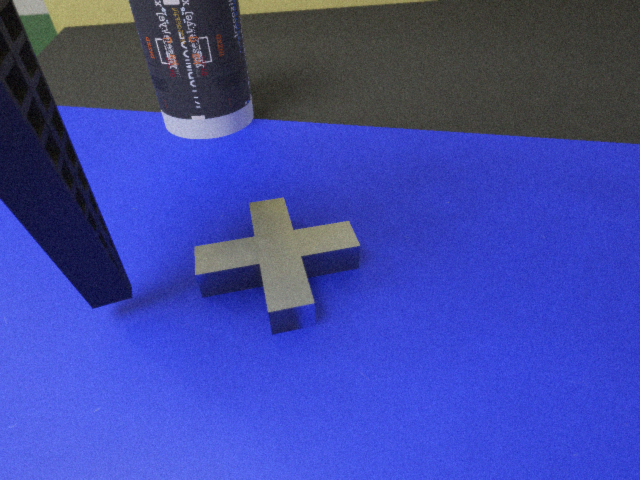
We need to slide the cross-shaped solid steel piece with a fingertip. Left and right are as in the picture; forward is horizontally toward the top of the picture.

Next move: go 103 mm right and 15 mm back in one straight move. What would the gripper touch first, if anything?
The cross-shaped solid steel piece
